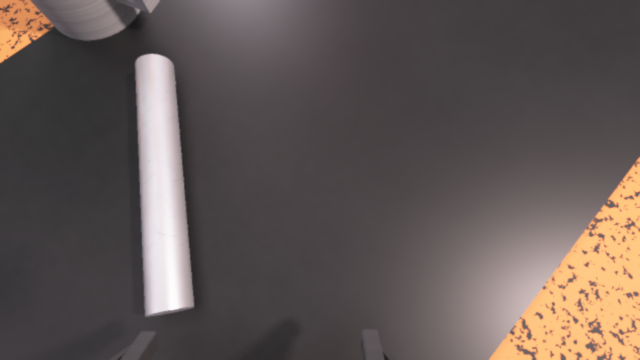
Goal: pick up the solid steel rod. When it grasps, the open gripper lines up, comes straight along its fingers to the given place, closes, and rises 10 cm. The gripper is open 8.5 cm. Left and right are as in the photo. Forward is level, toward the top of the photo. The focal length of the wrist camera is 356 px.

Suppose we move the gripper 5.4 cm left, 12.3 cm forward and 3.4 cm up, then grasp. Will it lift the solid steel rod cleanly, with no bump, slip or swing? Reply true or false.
false

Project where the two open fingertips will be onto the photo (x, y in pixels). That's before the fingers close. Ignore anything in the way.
(48, 45) and (236, 41)

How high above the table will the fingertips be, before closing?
8.0 cm

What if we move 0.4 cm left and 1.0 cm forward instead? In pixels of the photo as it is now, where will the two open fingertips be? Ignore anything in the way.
(151, 313) and (349, 311)

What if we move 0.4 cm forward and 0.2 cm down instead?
(161, 329) and (359, 327)

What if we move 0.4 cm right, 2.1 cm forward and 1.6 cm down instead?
(187, 288) and (363, 286)

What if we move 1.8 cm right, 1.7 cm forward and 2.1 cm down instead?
(218, 297) and (390, 295)
